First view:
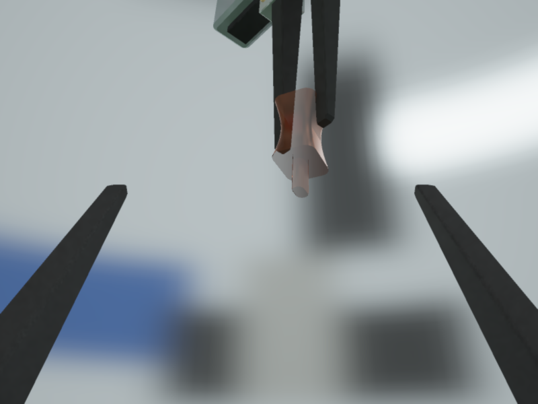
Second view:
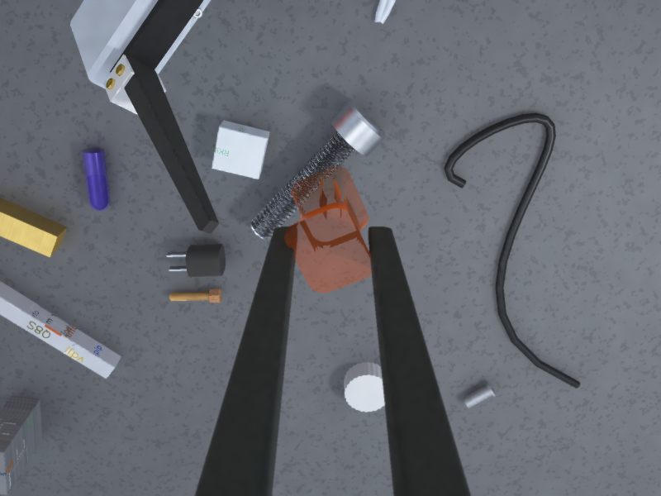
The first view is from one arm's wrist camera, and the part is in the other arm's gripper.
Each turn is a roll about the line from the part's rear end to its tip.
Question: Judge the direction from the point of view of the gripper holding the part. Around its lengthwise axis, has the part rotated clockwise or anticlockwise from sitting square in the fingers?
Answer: Anticlockwise
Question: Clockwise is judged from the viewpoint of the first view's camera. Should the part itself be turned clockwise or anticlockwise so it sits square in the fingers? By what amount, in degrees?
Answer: 24 deg anticlockwise
